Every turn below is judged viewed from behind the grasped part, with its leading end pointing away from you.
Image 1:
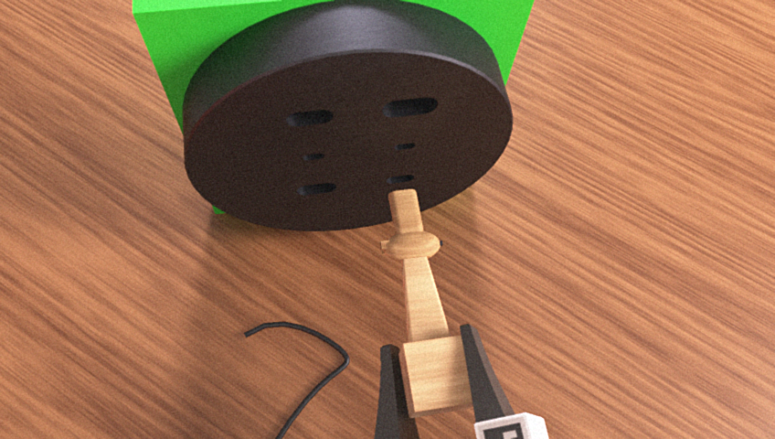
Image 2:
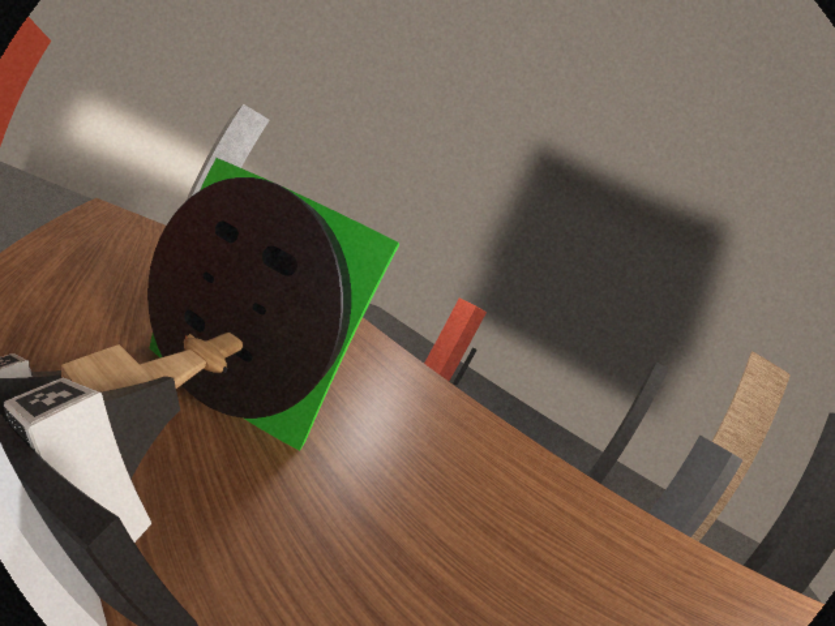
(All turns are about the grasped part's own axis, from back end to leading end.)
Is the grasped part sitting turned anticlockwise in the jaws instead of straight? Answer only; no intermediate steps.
no
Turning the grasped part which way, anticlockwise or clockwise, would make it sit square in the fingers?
anticlockwise
